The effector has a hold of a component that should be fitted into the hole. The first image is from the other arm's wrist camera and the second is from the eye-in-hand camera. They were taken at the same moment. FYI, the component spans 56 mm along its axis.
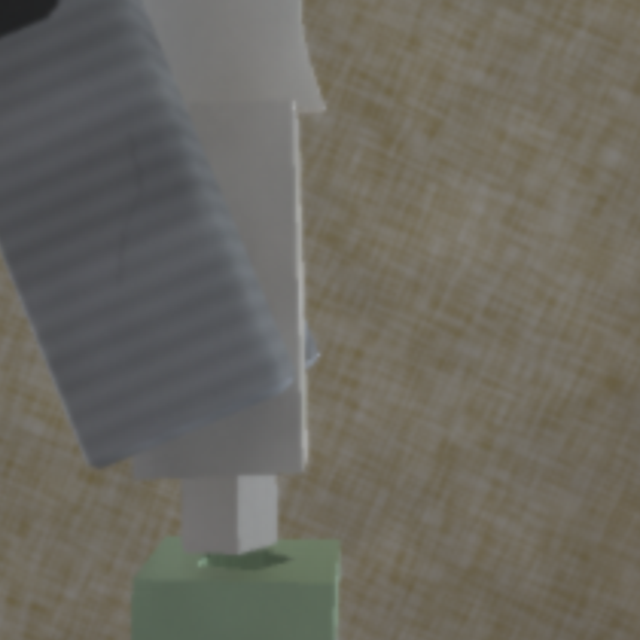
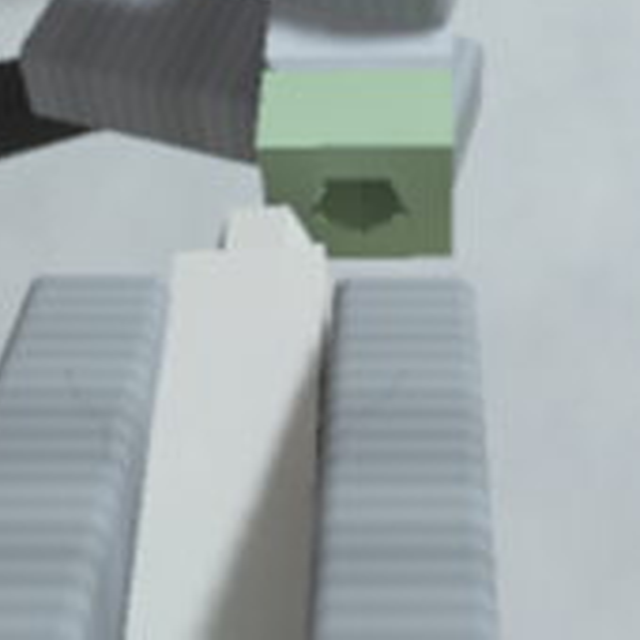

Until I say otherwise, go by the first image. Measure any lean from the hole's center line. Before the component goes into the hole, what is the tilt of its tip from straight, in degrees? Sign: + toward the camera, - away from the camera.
+2°

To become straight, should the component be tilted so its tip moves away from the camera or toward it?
It should be tilted so its tip moves away from the camera.

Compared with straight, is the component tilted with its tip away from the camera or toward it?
It's tilted with its tip toward the camera.

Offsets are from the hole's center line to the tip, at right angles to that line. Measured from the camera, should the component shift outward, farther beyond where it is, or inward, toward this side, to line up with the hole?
Outward

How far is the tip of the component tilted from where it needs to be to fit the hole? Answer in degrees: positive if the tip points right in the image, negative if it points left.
+3°

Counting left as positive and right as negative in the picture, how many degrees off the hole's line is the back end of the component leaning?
3°

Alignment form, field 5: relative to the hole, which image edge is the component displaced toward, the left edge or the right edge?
Left edge

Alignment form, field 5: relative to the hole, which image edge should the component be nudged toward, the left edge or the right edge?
Right edge

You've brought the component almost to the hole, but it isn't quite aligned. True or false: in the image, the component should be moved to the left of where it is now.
False
